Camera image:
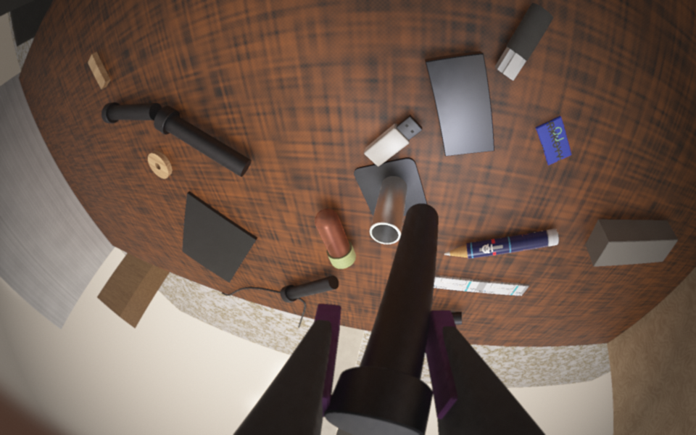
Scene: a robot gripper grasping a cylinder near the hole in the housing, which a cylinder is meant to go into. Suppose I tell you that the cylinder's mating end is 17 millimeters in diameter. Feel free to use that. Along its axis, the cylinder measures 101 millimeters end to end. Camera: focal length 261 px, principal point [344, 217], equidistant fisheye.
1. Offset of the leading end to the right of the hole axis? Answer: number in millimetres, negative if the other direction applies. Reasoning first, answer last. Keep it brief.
Leading end at [422, 218], hole at [384, 234]
Gap along the axis ≈ 13.0 mm
Pushed straight in, it lands at [423, 201]
Its miss has a component of 33.1 px to the right
Scale that way ≈ 1.7 px/mm
Offset = 33.1 / 1.7 = 19.5 mm
Answer: 19.5

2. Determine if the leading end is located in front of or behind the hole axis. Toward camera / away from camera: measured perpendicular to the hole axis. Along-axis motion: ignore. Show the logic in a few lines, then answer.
Leading end at [422, 218], hole at [384, 234]
Gap along the axis ≈ 13.0 mm
Pushed straight in, it lands at [423, 201]
Its miss has a component of 37.3 px toward the viewer
Scale that way ≈ 1.23 px/mm
Offset = 37.3 / 1.23 = 30.3 mm
Answer: In front

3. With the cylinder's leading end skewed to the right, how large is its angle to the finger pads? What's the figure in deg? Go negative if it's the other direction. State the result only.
14

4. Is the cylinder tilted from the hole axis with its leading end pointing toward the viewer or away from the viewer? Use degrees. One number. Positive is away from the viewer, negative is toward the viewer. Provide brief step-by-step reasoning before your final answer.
Leading end at [422, 218]
50 mm back along its center line: [409, 288]
If it were straight, that would be at [413, 307]
The difference has a component of 15.2 px toward the viewer
At about 1.32 px/mm, that's 15.2 / 1.32 = 11.5 mm
Its tail end leans asin(11.5 / 50) = 13° that way, so its leading end points away from the viewer
Answer: 13

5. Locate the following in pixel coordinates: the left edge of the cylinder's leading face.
[405, 215]

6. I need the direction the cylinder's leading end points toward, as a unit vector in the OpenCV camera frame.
[0.32, -0.49, 0.81]

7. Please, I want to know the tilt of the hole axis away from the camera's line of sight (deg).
48

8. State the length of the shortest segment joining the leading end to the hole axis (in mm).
36.1
